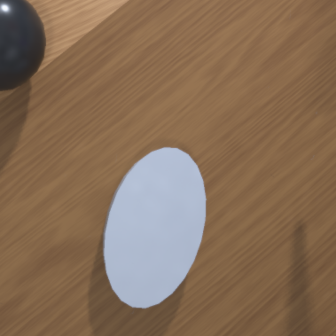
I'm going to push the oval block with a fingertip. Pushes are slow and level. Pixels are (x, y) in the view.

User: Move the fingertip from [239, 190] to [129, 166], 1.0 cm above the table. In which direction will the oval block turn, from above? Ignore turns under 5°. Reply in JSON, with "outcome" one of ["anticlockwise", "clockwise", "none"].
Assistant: {"outcome": "anticlockwise"}
